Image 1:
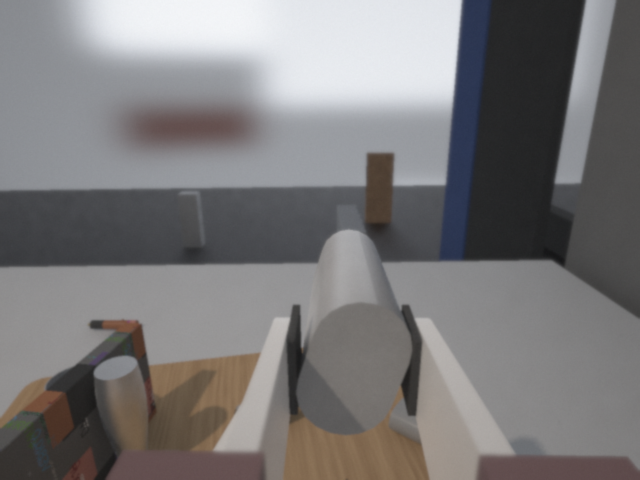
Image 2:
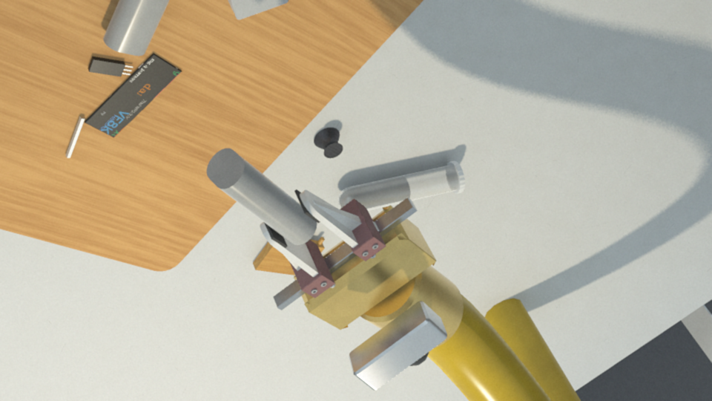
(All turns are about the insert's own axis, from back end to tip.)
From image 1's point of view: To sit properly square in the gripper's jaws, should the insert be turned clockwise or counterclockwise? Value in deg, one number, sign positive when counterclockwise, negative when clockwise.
18
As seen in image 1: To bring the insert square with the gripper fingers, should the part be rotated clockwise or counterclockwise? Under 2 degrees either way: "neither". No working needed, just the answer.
Counterclockwise
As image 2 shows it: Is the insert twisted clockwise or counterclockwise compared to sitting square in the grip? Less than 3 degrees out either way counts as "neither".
Counterclockwise
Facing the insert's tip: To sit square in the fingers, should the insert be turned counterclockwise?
No
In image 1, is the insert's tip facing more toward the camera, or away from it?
Away
